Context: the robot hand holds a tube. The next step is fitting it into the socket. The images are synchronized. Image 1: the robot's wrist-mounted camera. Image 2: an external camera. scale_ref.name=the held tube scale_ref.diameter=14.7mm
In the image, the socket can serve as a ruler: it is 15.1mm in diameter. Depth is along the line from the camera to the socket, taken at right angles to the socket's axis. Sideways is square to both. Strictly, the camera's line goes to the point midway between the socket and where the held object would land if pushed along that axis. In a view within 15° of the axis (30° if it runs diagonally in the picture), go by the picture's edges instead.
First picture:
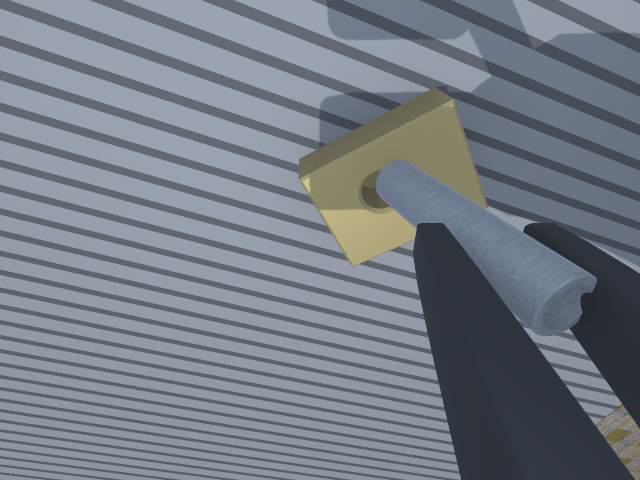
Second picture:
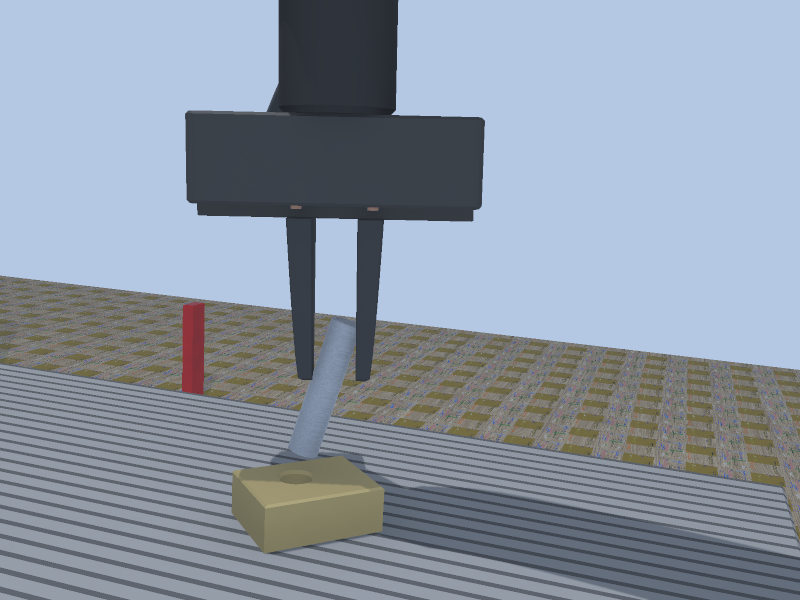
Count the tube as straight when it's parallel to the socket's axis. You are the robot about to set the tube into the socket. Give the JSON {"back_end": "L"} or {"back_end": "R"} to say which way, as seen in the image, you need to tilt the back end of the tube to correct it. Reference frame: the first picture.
{"back_end": "L"}
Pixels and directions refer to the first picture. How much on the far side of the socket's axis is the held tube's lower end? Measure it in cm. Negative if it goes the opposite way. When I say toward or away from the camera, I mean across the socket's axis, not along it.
-0.68
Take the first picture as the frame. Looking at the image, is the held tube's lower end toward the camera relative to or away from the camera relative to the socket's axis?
Toward
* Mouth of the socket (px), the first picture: (382, 192)
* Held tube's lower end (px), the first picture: (395, 181)
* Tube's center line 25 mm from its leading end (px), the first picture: (439, 213)
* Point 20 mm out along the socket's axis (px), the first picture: (393, 218)
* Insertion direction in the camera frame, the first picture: [-0.03, -0.53, 0.85]
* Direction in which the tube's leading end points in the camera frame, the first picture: [-0.31, -0.48, 0.82]
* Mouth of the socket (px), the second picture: (296, 476)
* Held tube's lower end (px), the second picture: (302, 450)
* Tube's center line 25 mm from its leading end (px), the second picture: (319, 402)
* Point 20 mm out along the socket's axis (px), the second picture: (297, 436)
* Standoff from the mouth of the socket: 0.97 cm
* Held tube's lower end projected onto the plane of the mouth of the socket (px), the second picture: (302, 470)
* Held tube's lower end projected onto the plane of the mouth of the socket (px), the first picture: (390, 170)
